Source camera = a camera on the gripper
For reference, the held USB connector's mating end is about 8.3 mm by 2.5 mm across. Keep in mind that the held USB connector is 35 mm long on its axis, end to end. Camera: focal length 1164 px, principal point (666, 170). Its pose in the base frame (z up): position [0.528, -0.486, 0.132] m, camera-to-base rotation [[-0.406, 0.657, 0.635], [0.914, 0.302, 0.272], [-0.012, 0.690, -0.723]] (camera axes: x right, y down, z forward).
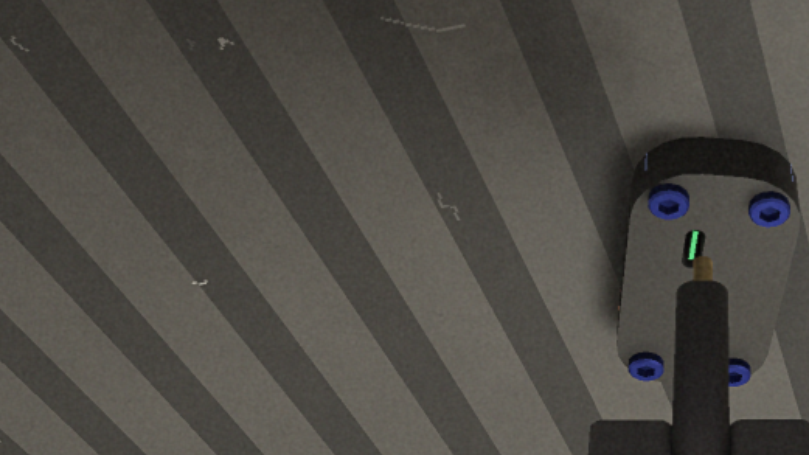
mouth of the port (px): (693, 249)
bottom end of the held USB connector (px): (703, 275)
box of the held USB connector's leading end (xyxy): [693, 254, 712, 296]
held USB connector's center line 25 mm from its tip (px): (701, 436)
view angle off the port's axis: 48°
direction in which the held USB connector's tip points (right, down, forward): [0.03, -0.68, 0.73]
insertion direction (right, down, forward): [0.01, -0.69, 0.72]
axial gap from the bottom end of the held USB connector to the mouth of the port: 22.6 mm
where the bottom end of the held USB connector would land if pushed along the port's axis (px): (701, 158)
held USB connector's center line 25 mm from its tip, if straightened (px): (705, 438)
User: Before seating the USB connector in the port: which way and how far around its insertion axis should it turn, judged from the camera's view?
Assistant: clockwise 7°
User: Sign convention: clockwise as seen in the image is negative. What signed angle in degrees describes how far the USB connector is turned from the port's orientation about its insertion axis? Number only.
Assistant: 7
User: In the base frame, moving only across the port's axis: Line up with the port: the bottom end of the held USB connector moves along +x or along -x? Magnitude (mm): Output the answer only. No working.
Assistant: +x, 18.2 mm
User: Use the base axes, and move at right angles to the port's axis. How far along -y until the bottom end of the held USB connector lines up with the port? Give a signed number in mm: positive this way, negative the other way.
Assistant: -7.2
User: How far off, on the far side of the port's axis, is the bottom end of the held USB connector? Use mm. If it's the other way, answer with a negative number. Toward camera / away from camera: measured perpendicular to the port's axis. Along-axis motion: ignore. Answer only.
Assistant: -19.5
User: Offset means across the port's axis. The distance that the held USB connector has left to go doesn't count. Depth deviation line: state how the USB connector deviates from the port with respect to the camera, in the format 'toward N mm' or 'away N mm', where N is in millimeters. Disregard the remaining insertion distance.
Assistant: toward 19.5 mm
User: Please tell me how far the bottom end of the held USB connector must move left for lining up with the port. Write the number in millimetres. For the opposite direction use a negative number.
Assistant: +1.3
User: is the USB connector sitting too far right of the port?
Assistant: yes
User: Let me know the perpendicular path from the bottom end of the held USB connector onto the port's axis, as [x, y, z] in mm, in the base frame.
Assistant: [18.2, 7.2, 0.0]
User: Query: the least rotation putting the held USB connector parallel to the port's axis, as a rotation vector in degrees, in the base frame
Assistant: [-1, 0, 0]
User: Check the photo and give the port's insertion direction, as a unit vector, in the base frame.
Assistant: [0.00, 0.00, -1.00]
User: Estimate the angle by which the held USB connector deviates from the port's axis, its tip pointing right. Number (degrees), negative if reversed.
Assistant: +1
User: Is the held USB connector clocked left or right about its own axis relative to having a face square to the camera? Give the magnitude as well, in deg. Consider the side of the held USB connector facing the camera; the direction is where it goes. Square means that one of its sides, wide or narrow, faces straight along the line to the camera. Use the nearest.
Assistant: left, 1°
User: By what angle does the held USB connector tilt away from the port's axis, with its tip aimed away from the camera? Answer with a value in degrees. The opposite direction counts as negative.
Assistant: +1
